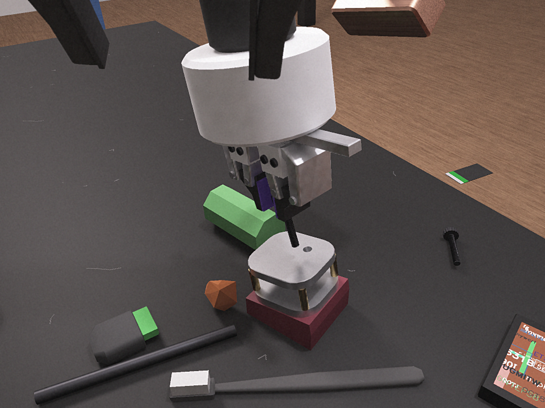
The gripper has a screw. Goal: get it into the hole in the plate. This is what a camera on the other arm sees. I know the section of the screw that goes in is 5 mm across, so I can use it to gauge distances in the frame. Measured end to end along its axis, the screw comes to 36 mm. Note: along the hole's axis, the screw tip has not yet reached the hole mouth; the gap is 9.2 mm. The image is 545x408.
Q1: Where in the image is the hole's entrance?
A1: (307, 249)
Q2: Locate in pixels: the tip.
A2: (295, 245)
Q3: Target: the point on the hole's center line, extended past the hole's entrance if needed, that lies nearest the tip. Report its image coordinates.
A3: (305, 237)
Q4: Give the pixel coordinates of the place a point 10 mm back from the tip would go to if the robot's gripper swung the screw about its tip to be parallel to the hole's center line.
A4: (293, 232)
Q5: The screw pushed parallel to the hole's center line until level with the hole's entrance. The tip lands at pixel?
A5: (297, 257)
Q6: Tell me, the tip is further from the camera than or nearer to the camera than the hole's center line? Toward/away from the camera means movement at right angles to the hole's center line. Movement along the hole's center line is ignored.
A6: Nearer
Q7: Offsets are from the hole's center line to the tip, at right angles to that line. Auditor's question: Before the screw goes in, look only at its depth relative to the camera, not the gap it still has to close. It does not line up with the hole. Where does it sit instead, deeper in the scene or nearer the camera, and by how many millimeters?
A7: Nearer the camera, 7 mm
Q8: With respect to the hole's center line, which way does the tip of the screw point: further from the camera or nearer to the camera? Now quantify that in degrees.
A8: 4 degrees nearer
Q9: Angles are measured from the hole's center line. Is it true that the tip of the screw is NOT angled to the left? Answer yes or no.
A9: yes
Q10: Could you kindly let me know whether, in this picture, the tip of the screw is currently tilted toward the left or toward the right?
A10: The tip is tilted toward the right.
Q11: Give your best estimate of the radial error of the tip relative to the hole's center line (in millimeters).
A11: 10
